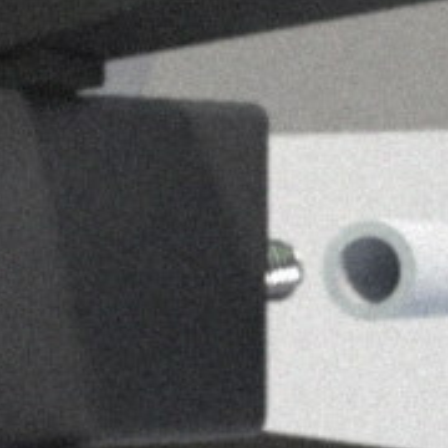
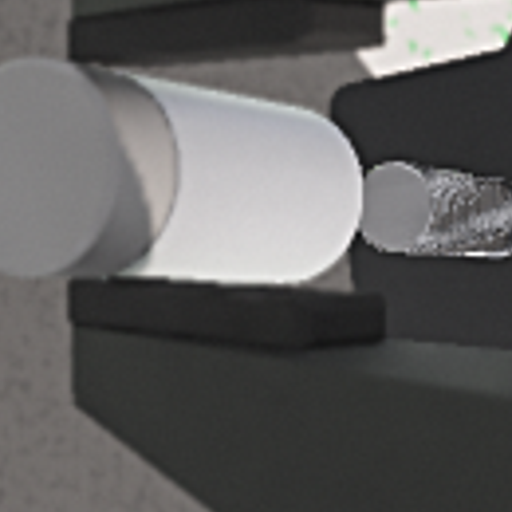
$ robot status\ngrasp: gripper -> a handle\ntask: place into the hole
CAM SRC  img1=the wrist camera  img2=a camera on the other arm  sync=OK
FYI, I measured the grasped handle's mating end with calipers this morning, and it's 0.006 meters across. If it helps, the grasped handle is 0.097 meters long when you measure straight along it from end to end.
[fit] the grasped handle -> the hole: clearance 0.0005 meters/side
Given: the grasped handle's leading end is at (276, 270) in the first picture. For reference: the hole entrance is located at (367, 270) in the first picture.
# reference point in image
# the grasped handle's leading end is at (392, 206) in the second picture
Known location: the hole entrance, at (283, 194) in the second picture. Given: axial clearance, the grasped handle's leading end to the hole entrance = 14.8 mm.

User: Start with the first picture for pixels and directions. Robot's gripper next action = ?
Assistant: It's lined up and straight, so slide it straight in.
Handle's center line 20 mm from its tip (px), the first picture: (125, 270)
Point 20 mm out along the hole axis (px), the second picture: (425, 210)
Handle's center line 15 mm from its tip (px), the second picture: (480, 216)
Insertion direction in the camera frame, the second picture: [-0.56, -0.05, -0.83]
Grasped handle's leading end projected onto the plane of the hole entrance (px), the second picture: (283, 194)
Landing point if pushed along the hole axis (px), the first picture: (367, 270)
